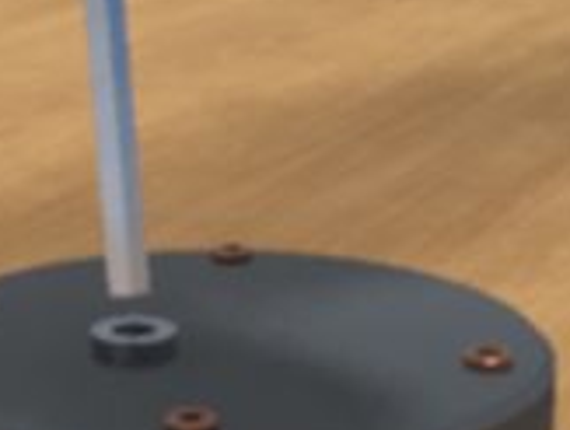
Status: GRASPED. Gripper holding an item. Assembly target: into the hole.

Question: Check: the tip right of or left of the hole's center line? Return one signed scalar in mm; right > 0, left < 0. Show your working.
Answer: Tip at (129, 295), hole at (133, 329)
Gap along the axis ≈ 4.7 mm
Pushed straight in, it lands at (129, 330)
Its miss has a component of 4.2 px left
Scale that way ≈ 7.84 px/mm
Offset = 4.2 / 7.84 = 0.5 mm
Answer: -0.5

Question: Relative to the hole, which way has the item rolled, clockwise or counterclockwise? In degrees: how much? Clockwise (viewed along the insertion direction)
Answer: Can't tell exactly from this view: somewhere between 23° clockwise and 14° counterclockwise. I'd look again from closer, or from another side.

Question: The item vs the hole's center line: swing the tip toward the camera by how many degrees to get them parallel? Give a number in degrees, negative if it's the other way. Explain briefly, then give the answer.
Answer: If it were straight, the item would be seen about 73° from end-on
It's seen about 81° from end-on
Its back end leans 81 - 73 = 8° away from the camera, so its tip points toward the camera
Answer: -8

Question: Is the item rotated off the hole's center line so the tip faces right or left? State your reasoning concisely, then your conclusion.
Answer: Tip at (129, 295)
30 mm back along its center line: (108, 58)
If it were straight, that would be at (125, 61)
The difference has a component of 17.0 px left
At about 8.08 px/mm, that's 17.0 / 8.08 = 2.1 mm
Its back end leans asin(2.1 / 30) = 4° that way, so its tip points right
Answer: Right

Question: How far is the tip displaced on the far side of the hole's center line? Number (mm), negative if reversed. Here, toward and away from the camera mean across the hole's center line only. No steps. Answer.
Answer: -0.1

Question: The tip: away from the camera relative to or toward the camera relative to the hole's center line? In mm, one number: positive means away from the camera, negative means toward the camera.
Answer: -0.1

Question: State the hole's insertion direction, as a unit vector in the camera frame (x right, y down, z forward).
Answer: [0.02, 0.96, 0.27]

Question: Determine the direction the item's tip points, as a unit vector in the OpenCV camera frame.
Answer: [0.09, 0.99, 0.13]
